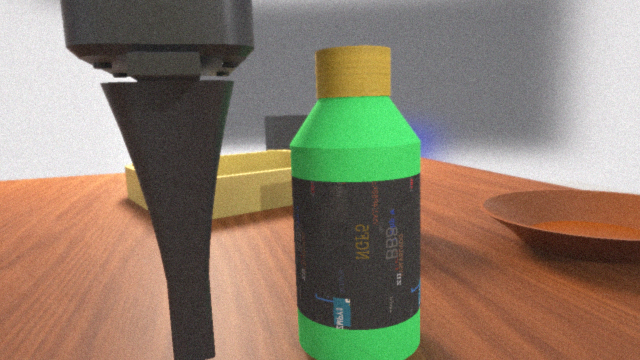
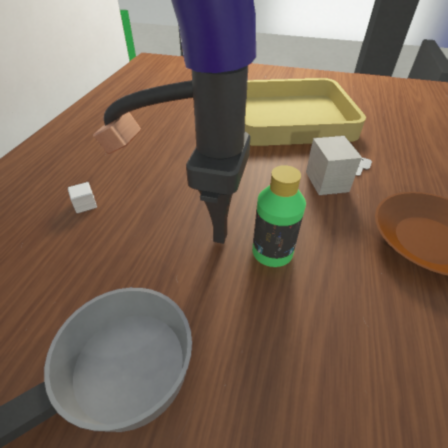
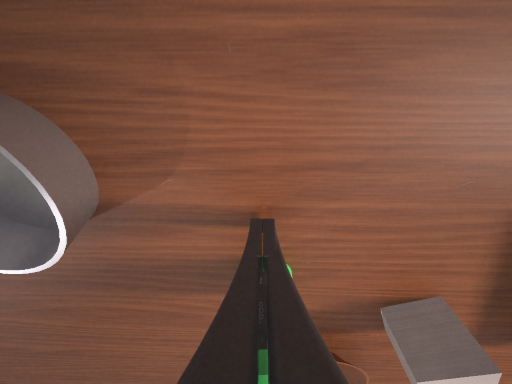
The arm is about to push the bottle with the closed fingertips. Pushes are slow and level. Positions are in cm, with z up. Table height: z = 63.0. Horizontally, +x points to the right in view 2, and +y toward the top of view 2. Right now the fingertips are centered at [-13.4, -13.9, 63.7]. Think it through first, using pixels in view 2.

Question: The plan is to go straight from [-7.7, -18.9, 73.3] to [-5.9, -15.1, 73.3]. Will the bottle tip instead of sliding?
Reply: Center of mass: [277, 222]
Path: [283, 207] to [297, 182]
The push is 10.3 cm up, and the edge of the base is 2.5 cm past the center of mass.
Tipping takes table friction over about 0.2, and most tables have more.
Answer: Yes
